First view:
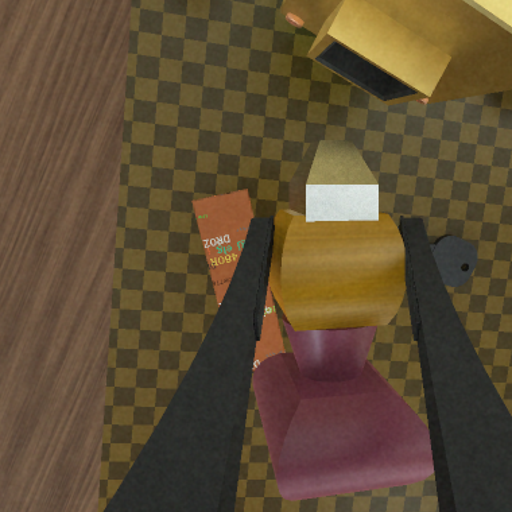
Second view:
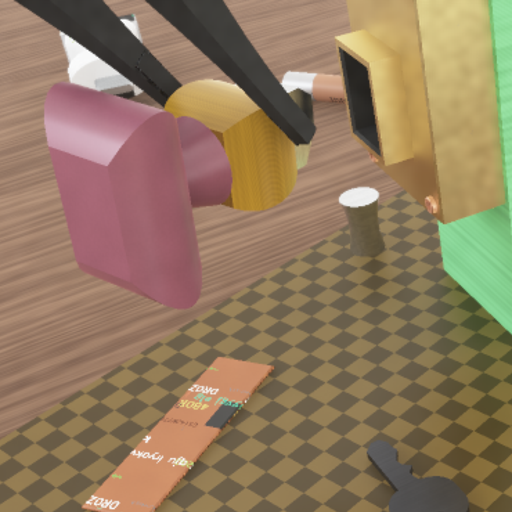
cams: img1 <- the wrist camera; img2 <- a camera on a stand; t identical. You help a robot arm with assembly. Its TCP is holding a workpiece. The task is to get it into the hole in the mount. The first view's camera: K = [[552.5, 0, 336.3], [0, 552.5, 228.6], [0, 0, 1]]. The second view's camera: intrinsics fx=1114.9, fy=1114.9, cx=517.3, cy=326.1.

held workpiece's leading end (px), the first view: (330, 141)
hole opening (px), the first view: (362, 74)
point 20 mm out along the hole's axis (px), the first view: (325, 142)
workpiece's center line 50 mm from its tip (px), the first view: (330, 330)
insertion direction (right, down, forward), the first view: [0.48, -0.88, -0.06]
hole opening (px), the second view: (359, 101)
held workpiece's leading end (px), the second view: (303, 109)
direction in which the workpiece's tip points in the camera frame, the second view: [0.52, -0.47, 0.71]
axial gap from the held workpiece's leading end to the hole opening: 19.5 mm
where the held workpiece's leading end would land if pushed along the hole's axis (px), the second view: (359, 93)
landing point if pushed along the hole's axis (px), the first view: (366, 74)
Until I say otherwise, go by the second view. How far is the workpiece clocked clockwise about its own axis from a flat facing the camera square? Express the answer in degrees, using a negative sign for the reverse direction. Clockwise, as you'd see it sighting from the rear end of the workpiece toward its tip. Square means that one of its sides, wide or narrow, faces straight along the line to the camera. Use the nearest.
31
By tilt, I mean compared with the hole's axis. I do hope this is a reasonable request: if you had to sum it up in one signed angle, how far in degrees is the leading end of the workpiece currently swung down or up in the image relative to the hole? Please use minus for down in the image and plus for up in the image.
+8°
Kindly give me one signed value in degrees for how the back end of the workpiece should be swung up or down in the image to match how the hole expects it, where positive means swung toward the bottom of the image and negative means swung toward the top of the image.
-8°
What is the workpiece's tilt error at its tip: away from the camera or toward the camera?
The tip is off by 28° away from the camera.
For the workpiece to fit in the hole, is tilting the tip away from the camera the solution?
No
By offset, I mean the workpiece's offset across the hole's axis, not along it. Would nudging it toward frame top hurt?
Yes
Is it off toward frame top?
Yes
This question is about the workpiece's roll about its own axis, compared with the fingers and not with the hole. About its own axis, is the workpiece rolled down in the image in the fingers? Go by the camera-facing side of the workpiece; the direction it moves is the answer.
yes
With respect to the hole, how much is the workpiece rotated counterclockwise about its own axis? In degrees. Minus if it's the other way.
-2
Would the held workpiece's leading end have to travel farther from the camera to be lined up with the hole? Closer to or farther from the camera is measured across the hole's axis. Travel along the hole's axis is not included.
yes
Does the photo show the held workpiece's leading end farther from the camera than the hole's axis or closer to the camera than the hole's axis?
closer
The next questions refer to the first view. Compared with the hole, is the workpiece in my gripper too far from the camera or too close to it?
It's too close to the camera.
